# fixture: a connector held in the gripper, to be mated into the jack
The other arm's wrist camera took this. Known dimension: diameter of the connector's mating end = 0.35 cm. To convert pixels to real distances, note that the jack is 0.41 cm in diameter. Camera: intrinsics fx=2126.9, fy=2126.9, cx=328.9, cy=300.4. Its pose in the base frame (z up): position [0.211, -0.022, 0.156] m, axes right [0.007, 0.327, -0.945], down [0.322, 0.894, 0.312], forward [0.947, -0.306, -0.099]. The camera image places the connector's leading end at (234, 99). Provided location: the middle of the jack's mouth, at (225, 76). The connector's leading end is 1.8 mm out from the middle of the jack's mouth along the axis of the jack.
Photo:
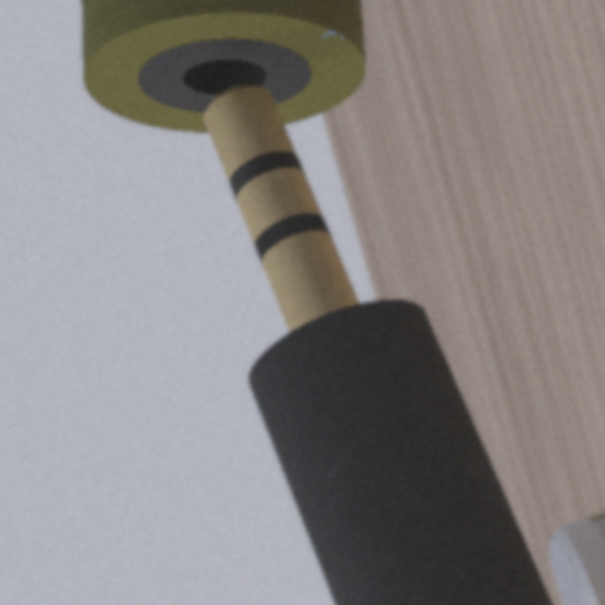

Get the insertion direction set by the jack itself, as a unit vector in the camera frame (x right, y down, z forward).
[-0.06, -0.95, 0.32]
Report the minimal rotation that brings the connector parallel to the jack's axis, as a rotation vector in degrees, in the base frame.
[17, 2, -6]
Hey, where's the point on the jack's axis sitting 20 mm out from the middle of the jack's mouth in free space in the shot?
(243, 475)
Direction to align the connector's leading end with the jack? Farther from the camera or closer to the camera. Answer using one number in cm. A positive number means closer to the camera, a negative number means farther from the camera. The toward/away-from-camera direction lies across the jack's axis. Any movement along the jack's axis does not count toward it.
-0.13
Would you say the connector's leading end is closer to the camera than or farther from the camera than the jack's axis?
closer
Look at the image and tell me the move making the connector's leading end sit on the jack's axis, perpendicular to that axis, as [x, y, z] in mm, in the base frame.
[1.3, -0.1, 0.4]
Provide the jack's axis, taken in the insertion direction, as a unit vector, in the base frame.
[0.00, -0.96, -0.27]
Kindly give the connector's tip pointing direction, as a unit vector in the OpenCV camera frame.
[-0.35, -0.85, 0.40]
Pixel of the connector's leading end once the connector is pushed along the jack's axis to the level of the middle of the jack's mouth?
(233, 65)
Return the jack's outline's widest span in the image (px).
85 px
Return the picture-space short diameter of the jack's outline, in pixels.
36 px
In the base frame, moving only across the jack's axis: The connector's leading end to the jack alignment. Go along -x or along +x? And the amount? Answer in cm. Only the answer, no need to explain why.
+x, 0.13 cm
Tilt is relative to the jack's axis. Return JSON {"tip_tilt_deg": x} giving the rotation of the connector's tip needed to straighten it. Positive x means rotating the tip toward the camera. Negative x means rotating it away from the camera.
{"tip_tilt_deg": 7}
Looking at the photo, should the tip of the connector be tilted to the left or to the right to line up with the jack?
To the right.
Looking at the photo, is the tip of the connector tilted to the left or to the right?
To the left.
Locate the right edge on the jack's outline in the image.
(267, 75)
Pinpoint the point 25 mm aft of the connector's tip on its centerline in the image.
(427, 567)
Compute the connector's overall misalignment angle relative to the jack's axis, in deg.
18°
